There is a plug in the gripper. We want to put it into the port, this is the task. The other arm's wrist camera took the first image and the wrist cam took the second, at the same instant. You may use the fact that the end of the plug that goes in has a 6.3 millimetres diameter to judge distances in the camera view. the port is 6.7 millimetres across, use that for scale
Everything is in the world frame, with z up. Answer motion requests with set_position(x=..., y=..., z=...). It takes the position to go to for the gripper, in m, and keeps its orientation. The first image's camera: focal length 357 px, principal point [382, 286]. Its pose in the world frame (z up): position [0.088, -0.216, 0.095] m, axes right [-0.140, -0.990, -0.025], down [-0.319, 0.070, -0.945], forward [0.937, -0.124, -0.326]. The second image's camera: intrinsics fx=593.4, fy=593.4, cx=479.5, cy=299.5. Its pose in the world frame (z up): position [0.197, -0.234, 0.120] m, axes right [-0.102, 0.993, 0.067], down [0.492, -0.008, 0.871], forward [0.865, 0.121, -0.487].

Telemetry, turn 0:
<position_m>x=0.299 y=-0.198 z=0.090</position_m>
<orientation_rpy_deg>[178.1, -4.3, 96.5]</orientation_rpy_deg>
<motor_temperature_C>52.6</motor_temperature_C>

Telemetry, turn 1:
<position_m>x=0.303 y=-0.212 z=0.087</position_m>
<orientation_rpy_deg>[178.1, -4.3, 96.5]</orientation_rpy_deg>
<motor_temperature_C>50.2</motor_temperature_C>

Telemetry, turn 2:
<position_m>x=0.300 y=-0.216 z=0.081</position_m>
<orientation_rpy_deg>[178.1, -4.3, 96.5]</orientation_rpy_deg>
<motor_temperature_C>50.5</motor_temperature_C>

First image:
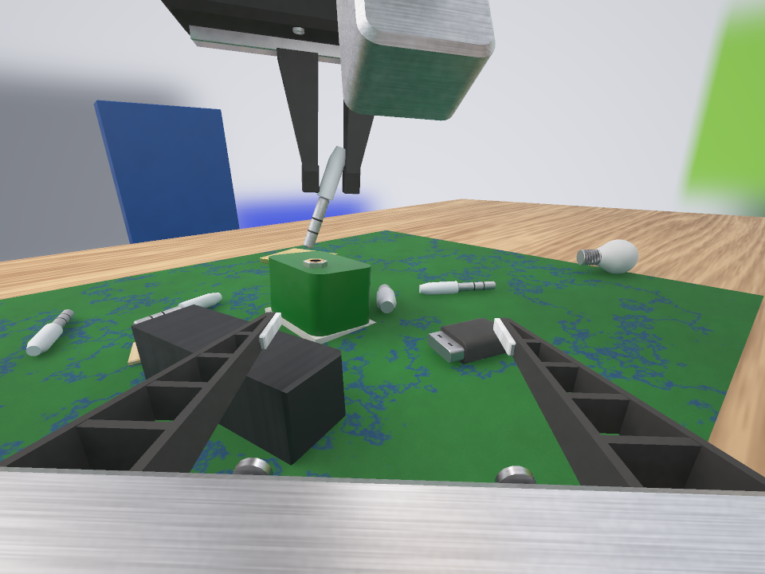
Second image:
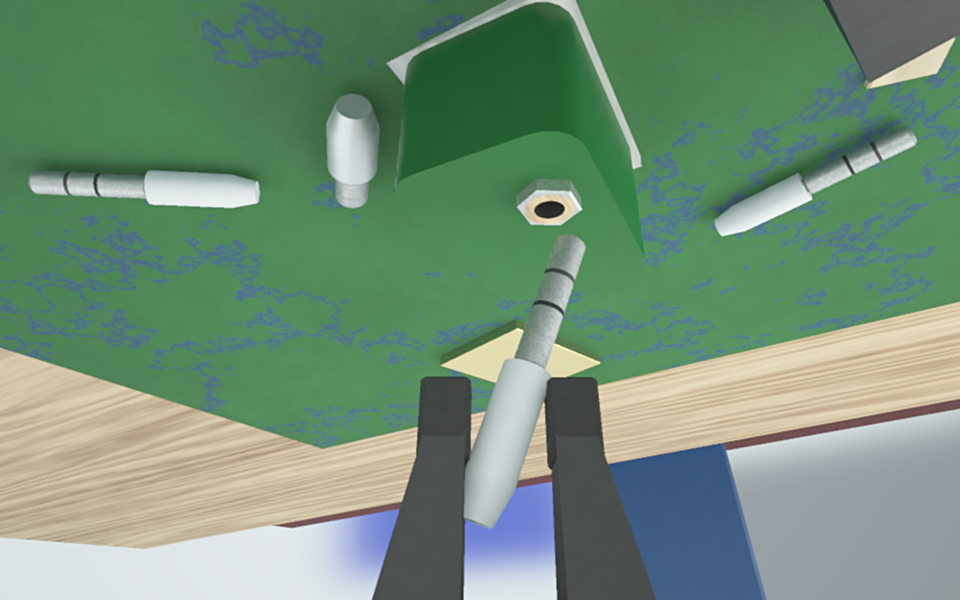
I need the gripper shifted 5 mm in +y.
set_position(x=0.300, y=-0.211, z=0.081)
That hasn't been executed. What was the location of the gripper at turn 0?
x=0.299 y=-0.198 z=0.090
